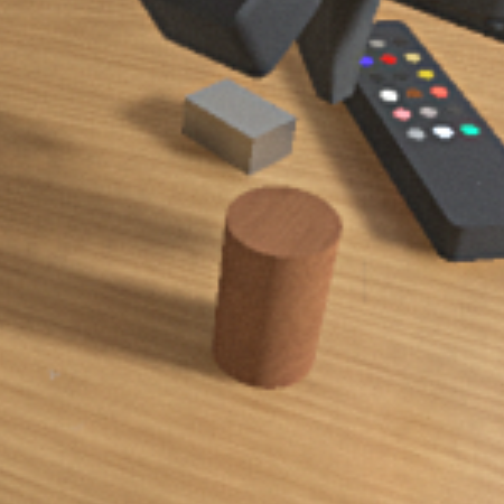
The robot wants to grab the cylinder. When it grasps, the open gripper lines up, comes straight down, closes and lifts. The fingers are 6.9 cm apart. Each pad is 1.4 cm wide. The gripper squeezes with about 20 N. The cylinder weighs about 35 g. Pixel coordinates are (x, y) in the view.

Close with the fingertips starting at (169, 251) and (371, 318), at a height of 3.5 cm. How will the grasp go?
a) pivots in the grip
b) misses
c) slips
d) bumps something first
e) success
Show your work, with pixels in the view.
Way in: clear.
The fingers overlap it by 2.3 cm from their tips.
Width at the pads: 3.5 cm
Once gripped, the pads press on it head-on.
Weight: about 35 g
Center of mass: (272, 289), 0.5 cm horizontally from the middle of where it's gripped
The pads can hold that.
Answer: e
